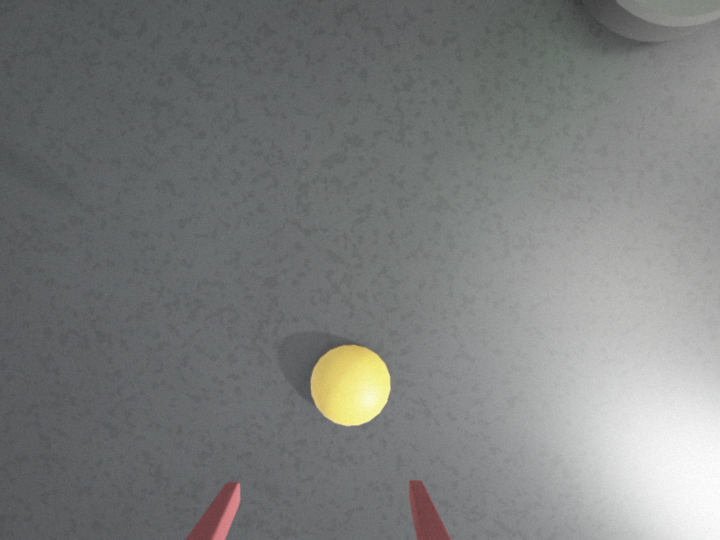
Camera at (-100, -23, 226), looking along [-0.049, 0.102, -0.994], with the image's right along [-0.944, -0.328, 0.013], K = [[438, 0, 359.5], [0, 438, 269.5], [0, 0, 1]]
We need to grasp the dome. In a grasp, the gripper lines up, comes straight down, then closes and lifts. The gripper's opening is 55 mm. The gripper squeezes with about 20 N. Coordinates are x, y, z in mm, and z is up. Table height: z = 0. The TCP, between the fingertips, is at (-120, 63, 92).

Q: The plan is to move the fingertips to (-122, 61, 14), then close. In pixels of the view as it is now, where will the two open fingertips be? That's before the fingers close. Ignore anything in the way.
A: (286, 394) and (395, 393)

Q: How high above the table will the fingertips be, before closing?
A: 14 mm

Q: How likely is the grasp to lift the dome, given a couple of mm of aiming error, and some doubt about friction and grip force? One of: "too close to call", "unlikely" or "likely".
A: unlikely

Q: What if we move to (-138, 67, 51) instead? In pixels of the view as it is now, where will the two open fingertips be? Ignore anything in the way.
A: (304, 452) and (434, 451)

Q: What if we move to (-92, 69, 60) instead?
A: (189, 434) and (328, 433)

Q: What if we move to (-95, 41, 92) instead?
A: (184, 405) and (357, 404)

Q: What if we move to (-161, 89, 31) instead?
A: (340, 488) and (456, 487)

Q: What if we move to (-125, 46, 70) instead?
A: (282, 418) and (429, 417)

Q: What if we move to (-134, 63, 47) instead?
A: (299, 436) and (427, 435)

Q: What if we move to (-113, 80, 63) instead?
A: (228, 480) and (367, 478)
